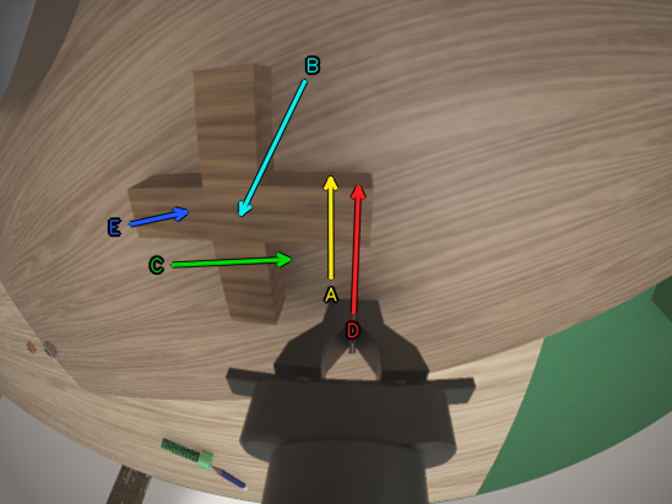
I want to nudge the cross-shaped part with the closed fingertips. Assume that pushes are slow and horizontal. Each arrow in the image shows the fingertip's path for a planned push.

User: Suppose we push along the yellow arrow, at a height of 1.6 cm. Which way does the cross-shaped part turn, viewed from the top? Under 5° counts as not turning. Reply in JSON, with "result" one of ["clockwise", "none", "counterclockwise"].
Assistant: {"result": "counterclockwise"}
